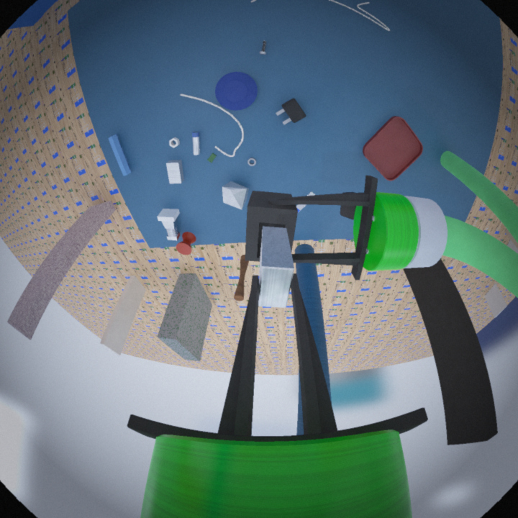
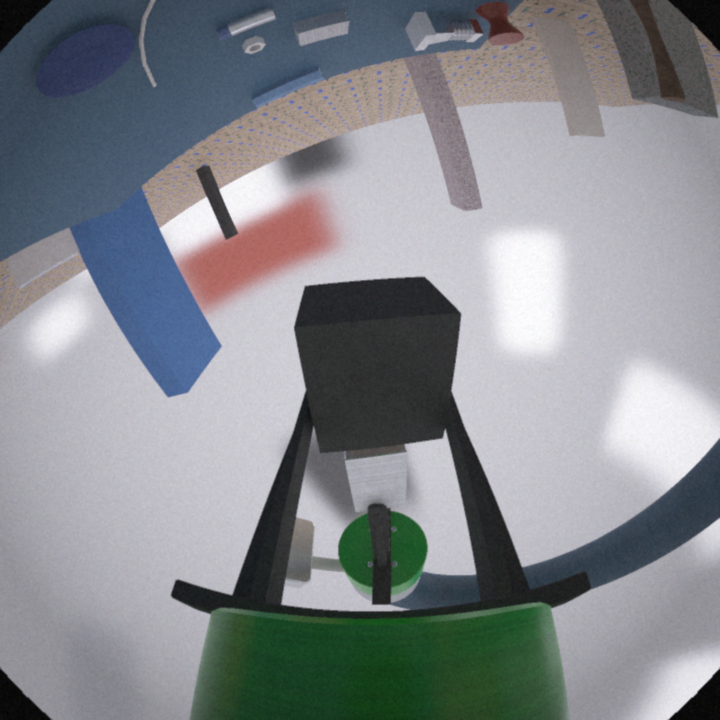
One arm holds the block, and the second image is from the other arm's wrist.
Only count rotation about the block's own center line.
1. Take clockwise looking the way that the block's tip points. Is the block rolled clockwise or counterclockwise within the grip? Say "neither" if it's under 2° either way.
Clockwise
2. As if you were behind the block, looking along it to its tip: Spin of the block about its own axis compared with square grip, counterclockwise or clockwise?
Clockwise
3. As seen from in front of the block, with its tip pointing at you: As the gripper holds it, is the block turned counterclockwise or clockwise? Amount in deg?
Counterclockwise, 8.0°
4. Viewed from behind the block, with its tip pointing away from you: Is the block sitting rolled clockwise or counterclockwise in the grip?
Clockwise
